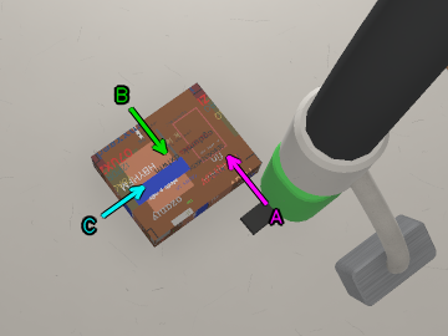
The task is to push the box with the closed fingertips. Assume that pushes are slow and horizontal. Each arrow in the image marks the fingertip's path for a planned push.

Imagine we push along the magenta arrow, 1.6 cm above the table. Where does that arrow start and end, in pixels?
From (265, 203) to (228, 157)

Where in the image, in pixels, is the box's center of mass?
(175, 164)

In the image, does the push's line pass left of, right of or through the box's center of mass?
Right of it

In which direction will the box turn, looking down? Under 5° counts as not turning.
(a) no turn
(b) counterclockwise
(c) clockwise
b
